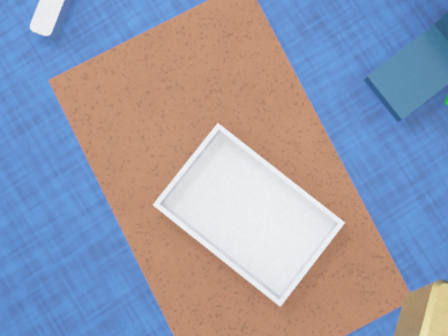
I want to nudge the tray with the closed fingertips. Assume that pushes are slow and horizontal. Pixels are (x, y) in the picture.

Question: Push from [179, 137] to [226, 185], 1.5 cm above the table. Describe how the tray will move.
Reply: It slides along with almost no turn.
